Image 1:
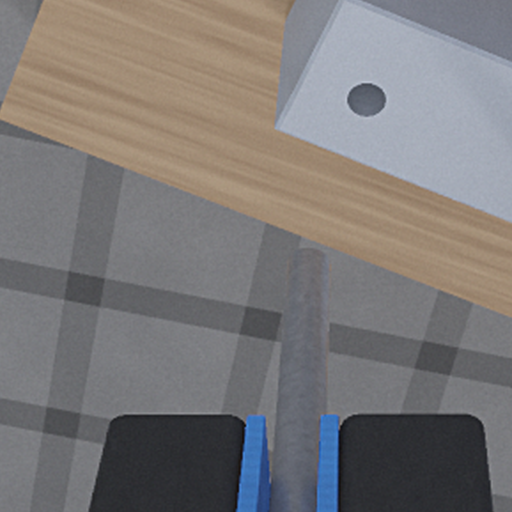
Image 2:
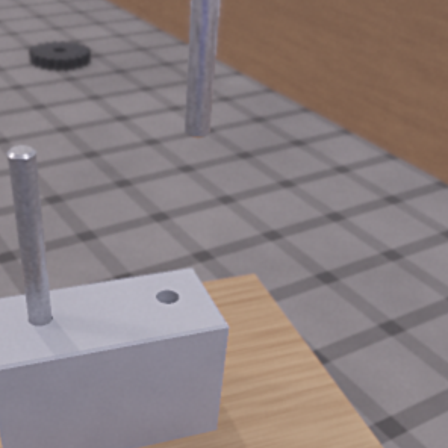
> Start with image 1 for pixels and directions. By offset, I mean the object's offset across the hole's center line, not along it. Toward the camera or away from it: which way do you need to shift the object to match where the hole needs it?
Toward
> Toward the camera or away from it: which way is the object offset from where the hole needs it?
Away
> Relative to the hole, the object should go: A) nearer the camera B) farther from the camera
A
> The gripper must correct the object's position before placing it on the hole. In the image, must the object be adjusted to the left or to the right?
To the right
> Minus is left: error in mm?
-6.3 mm
